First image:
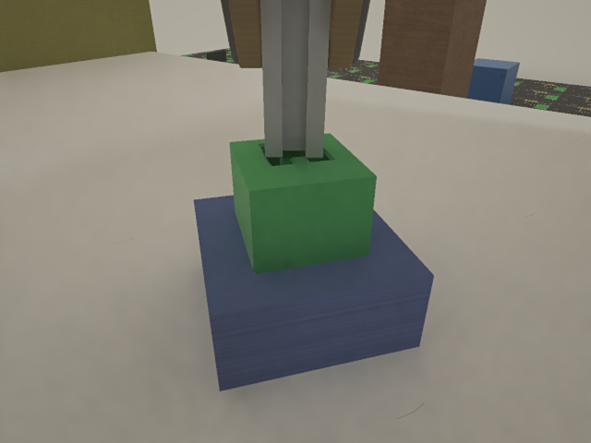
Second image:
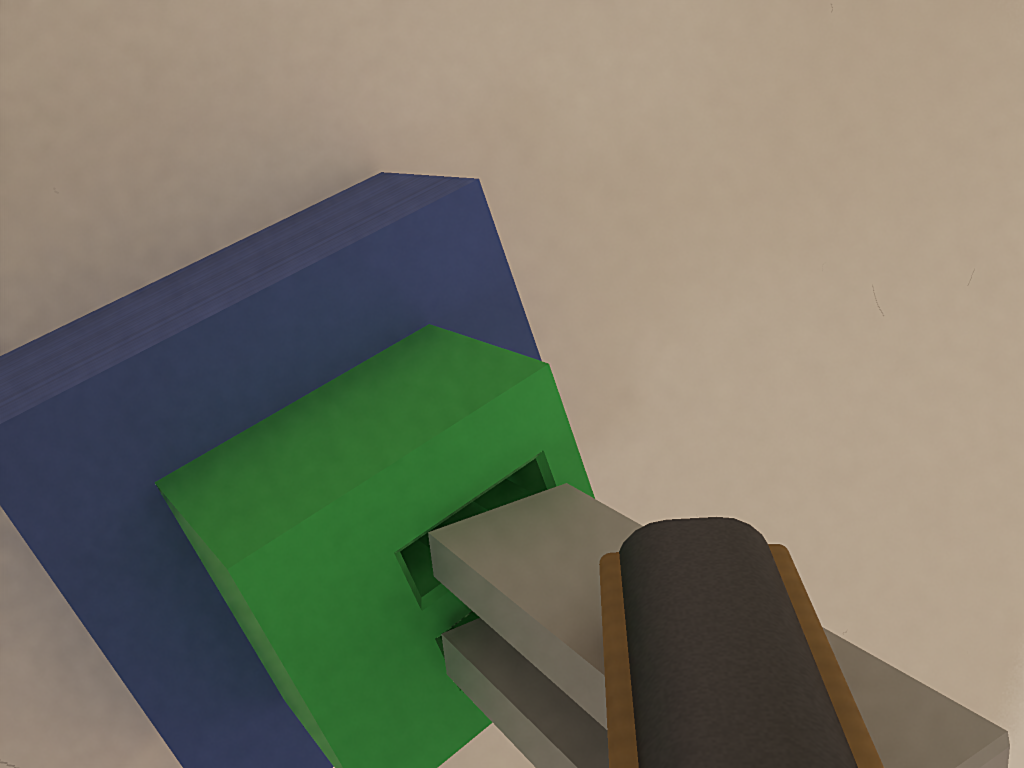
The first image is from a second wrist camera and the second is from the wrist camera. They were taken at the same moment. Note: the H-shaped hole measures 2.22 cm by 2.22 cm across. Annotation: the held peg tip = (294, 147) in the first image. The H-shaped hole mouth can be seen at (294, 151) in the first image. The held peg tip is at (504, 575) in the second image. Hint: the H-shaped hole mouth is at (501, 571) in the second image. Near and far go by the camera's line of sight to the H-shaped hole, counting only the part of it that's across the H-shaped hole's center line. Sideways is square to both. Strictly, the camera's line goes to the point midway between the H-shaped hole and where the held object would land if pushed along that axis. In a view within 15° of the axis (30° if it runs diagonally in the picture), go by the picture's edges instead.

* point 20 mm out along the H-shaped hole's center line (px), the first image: (294, 98)
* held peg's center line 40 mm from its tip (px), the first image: (295, 33)
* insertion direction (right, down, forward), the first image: [0.00, 0.87, 0.50]
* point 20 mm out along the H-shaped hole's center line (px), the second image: (595, 635)
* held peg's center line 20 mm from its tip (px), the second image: (595, 645)
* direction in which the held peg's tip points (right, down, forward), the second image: [-0.52, -0.23, 0.82]
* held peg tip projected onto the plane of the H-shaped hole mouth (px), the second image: (498, 570)
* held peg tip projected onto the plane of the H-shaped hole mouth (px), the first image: (294, 151)

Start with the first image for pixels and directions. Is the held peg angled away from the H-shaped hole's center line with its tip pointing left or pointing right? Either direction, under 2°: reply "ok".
ok

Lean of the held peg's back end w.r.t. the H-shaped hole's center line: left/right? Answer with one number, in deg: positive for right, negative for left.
1

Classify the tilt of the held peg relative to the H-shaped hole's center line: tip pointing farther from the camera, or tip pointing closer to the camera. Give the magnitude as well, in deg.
farther, 2°

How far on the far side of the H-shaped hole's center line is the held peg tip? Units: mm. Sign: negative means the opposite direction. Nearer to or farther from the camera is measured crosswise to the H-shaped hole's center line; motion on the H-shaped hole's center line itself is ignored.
-0.5

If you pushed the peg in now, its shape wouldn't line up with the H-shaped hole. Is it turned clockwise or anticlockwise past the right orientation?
It's turned clockwise past it.
